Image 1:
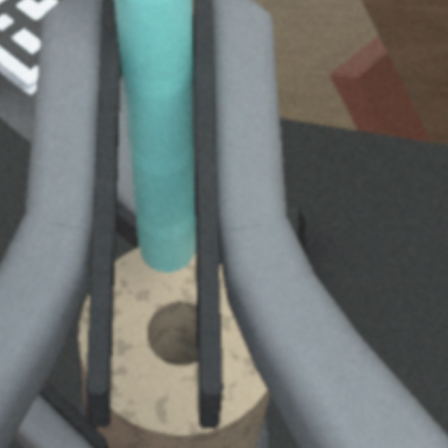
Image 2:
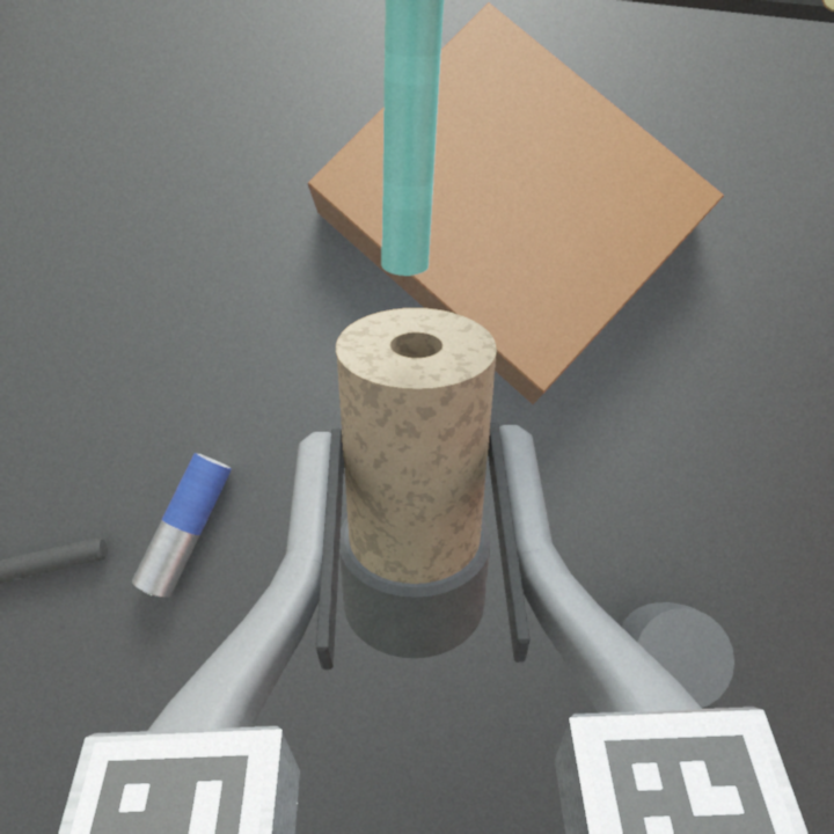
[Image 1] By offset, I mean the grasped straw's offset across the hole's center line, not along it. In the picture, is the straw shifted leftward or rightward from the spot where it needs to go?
It's shifted leftward.

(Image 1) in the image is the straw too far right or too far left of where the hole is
too far left

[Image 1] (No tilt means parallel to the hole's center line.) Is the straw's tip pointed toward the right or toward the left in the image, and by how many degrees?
Toward the right, 3°

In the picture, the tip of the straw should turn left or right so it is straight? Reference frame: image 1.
left

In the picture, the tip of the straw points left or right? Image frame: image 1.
right

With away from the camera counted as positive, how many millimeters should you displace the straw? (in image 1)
-3.3 mm

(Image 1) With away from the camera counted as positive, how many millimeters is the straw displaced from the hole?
3.3 mm

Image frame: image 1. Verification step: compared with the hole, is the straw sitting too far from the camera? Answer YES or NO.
YES
